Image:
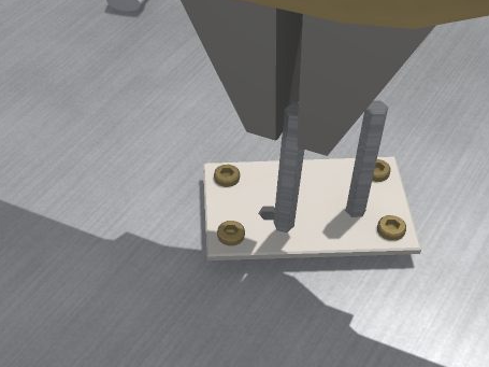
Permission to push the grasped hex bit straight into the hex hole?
Not yet. Swing the grasped hex bit's top 5° further from the camera, pivoting on its bottom. Twist it 16° anticlockwise, as seen from its top. Shift the grasped hex bit 3.5 mm to the left and 5.6 mm further from the camera. Then guide it straight in.
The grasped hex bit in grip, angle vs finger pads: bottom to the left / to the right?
Left
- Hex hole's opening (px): (268, 213)
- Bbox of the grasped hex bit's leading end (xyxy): [273, 217, 293, 233]
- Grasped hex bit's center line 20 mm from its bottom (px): (290, 166)
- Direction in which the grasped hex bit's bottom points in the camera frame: [0.05, 0.59, 0.81]
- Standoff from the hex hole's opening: 2.8 mm
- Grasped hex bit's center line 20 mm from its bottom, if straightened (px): (290, 159)
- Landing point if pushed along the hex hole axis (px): (282, 233)
